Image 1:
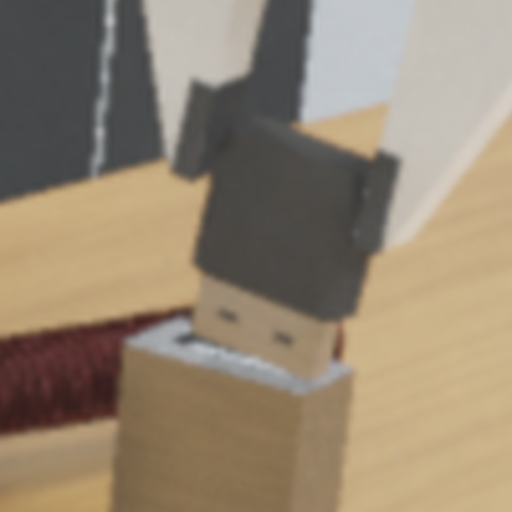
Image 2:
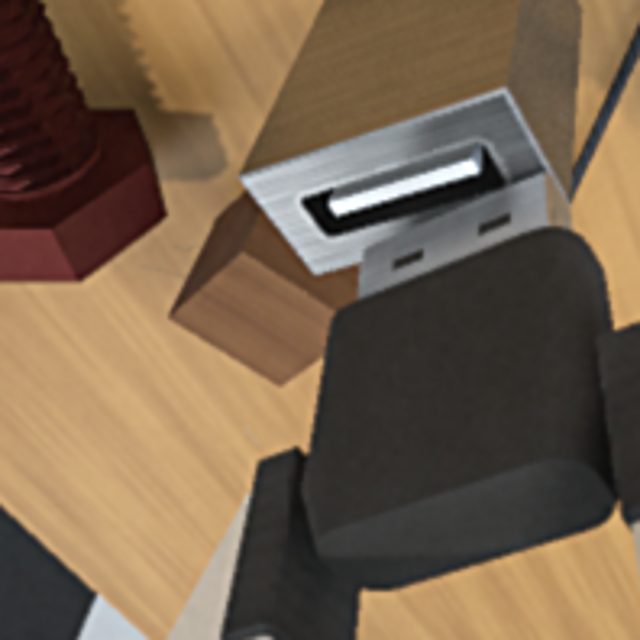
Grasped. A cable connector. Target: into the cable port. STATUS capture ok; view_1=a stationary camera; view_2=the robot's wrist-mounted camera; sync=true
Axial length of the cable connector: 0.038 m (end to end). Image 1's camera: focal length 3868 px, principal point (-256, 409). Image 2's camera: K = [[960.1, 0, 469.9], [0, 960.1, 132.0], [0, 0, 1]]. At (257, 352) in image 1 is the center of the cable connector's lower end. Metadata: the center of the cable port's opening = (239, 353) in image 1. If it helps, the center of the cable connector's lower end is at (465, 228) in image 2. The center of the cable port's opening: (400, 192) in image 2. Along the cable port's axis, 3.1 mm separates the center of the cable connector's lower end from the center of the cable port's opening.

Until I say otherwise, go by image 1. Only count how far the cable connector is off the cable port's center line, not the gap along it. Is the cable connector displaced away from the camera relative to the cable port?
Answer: No

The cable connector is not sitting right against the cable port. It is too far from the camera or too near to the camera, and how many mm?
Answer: Too near to the camera, by 7.7 mm.

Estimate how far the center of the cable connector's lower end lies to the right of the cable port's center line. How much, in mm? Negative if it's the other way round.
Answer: 3.0

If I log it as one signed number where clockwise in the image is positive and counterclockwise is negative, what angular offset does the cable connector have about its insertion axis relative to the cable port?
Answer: -2°

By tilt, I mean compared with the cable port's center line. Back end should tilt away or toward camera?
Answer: away

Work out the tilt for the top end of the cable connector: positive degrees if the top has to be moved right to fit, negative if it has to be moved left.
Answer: -7°

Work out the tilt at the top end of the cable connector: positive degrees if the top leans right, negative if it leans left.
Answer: +7°
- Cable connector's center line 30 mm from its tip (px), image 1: (297, 190)
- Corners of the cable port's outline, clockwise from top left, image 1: (166, 340), (188, 331), (313, 366), (292, 376)
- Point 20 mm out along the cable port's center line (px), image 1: (251, 242)
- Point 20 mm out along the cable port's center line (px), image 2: (364, 322)
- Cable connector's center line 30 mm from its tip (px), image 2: (463, 446)
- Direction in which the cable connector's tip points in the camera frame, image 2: [0.00, -0.56, 0.83]
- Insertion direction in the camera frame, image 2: [0.12, -0.61, 0.79]
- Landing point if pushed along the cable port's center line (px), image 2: (468, 210)
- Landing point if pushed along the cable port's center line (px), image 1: (255, 369)

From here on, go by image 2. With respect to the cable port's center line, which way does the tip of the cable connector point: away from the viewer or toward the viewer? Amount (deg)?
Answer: Away, 5 degrees

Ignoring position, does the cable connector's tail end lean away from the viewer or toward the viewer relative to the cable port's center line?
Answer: Toward
